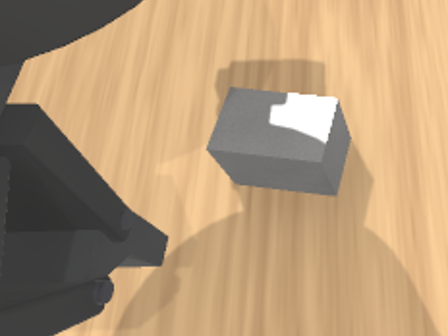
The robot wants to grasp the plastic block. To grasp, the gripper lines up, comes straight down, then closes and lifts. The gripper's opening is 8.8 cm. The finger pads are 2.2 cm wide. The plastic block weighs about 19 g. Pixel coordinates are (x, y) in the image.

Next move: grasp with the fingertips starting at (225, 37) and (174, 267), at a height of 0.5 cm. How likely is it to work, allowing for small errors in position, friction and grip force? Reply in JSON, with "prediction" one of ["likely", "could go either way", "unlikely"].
{"prediction": "unlikely"}
